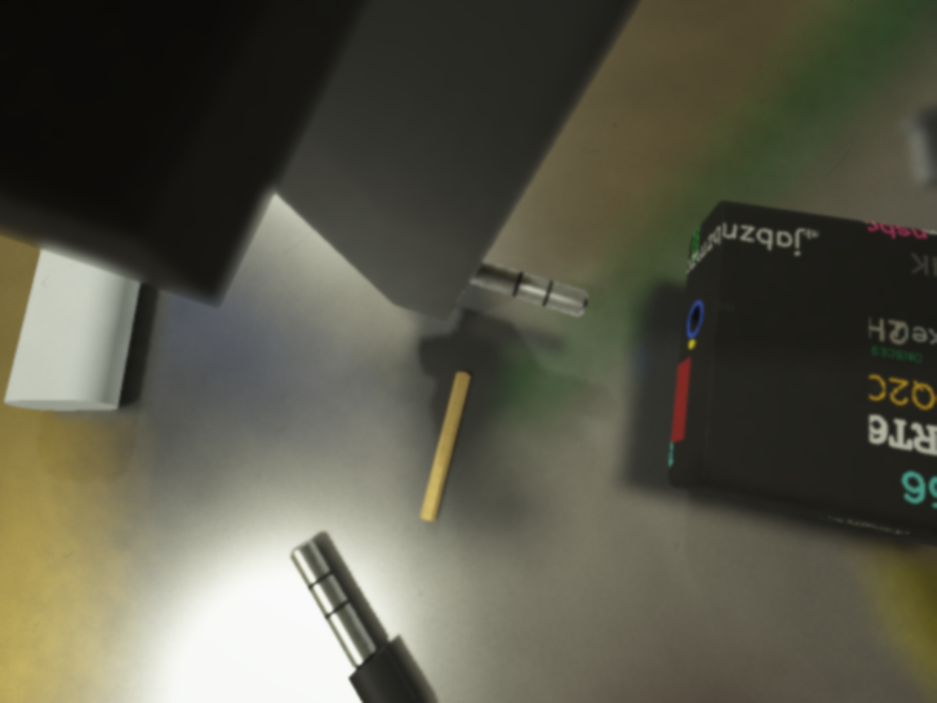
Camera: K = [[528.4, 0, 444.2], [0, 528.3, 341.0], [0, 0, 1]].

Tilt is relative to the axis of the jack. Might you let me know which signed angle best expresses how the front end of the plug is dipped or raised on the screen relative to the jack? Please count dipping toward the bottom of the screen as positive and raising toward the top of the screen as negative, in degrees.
+7.3°
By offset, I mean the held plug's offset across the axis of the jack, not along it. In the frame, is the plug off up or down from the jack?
down
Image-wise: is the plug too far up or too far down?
Too far down
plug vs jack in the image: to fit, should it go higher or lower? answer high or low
high
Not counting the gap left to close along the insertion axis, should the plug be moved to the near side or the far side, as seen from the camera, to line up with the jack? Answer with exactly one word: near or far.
near
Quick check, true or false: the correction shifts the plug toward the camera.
True
